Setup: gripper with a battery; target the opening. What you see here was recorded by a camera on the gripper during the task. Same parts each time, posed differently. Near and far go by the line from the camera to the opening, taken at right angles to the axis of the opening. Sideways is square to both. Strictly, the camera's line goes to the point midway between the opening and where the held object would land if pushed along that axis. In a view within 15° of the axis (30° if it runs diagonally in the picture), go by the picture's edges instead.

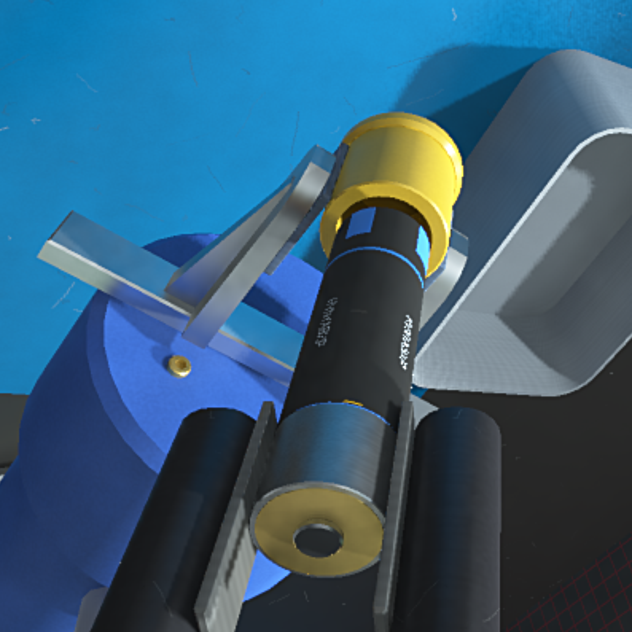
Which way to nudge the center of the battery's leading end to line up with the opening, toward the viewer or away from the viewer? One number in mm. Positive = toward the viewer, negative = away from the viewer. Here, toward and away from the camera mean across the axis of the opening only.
0.0
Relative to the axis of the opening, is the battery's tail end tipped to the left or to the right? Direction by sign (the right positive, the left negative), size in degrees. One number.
0.0
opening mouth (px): [384, 237]

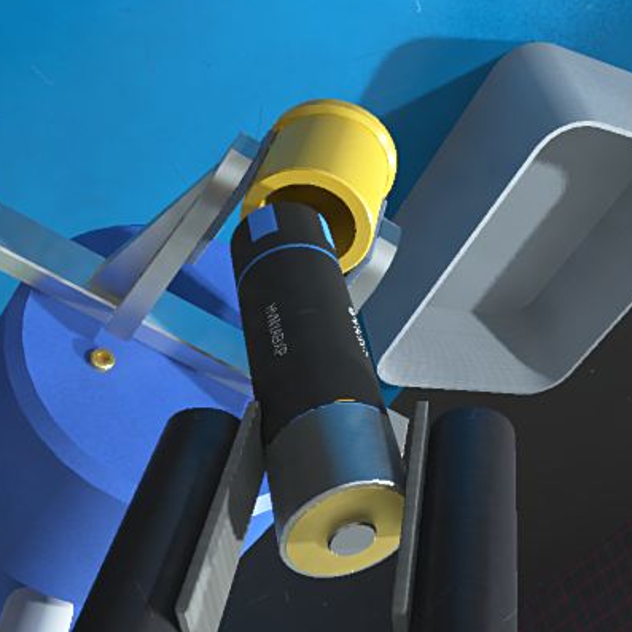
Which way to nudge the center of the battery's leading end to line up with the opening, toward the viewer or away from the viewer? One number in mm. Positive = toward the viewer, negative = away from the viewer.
3.1
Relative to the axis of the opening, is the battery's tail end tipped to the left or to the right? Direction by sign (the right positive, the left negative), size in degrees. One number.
20.0
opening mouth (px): [306, 226]

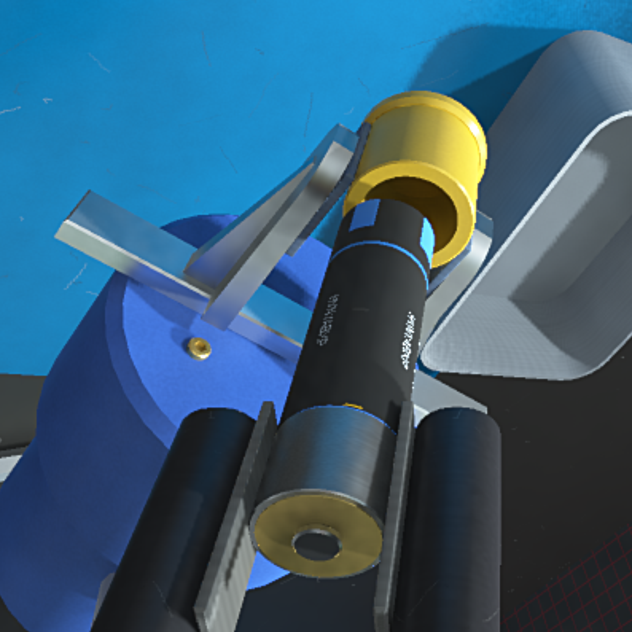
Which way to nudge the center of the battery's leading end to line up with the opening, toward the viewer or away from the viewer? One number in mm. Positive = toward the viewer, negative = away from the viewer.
4.1
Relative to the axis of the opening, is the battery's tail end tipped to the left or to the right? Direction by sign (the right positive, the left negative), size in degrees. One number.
-0.3
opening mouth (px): [408, 218]

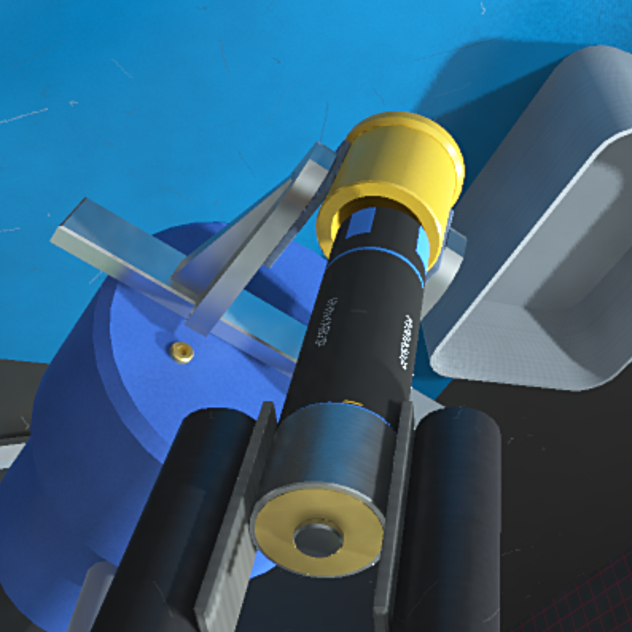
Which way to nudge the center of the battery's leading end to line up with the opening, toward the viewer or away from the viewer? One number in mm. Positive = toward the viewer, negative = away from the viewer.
-1.5
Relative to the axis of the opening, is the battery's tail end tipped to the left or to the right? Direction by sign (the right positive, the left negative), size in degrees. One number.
3.3
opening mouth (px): [378, 236]

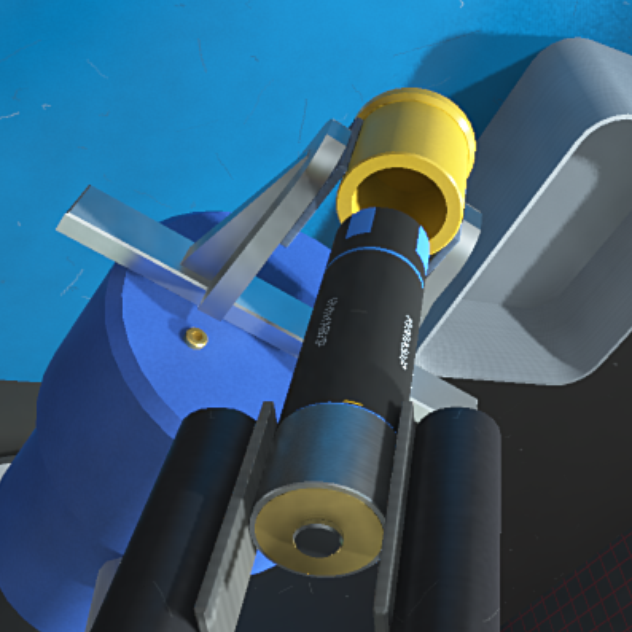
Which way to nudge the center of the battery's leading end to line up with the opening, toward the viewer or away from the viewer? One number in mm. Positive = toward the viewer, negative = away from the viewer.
4.3
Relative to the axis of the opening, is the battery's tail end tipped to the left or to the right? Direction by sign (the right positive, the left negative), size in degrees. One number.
0.0
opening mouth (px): [399, 208]

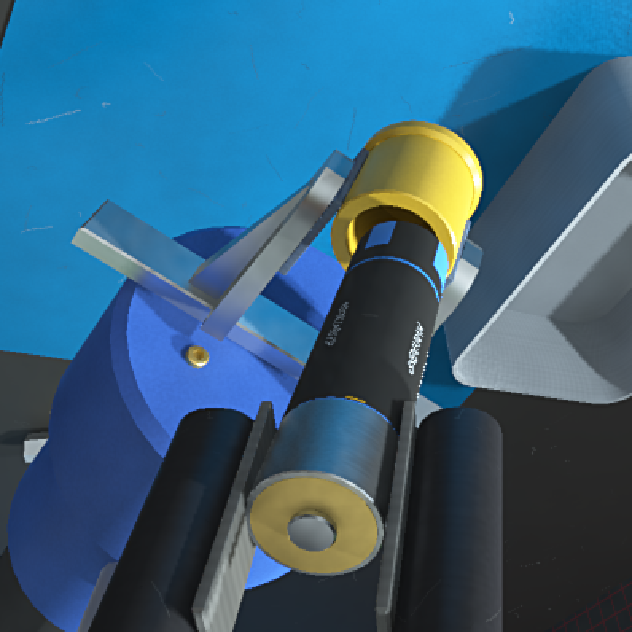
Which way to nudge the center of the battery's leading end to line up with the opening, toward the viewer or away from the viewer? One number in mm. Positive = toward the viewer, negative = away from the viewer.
0.2
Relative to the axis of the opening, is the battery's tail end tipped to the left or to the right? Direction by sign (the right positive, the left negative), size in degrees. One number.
0.9
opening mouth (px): [392, 245]

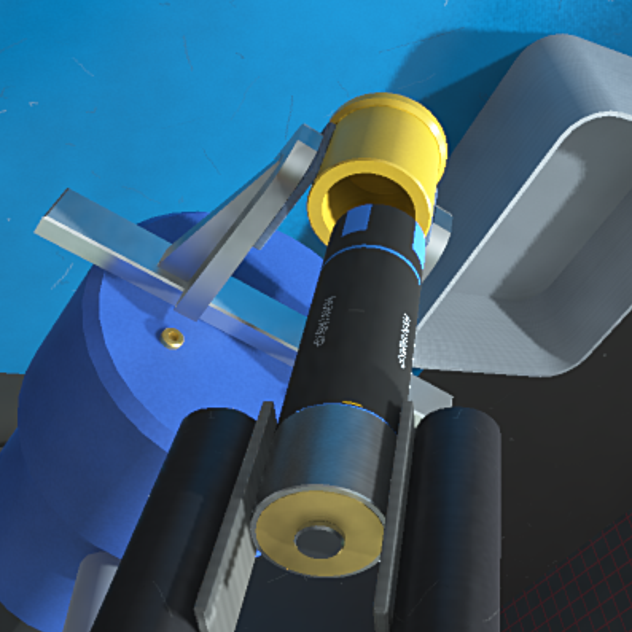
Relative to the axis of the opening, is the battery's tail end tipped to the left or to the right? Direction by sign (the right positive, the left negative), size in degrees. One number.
0.8
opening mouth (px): [369, 213]
